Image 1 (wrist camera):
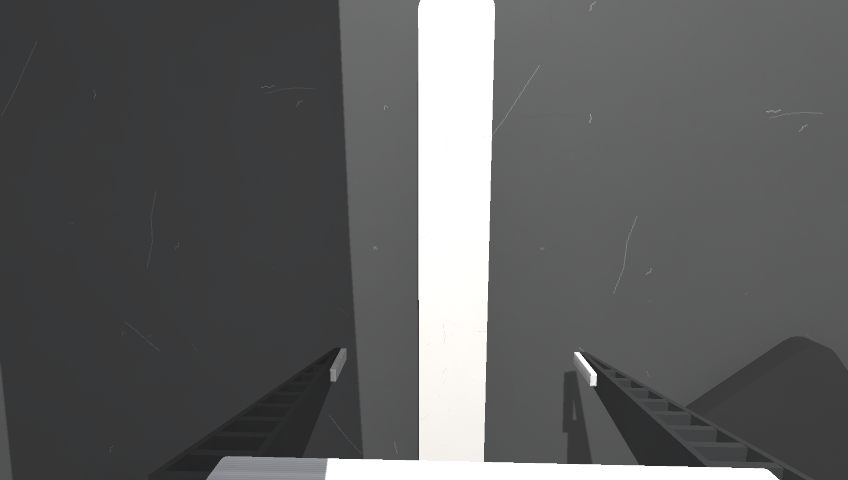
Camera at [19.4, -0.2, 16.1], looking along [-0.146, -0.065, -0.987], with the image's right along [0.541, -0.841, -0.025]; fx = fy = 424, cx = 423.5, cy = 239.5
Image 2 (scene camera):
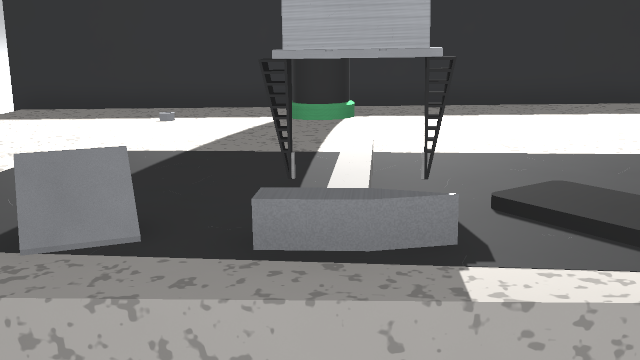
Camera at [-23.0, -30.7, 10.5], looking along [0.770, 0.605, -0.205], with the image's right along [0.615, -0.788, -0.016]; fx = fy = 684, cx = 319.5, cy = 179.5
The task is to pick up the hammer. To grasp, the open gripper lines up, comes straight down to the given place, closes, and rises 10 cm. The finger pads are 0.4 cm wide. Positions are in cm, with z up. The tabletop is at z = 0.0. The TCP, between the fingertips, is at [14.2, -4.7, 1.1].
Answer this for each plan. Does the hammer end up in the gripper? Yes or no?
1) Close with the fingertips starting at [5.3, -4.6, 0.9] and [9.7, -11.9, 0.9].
Yes
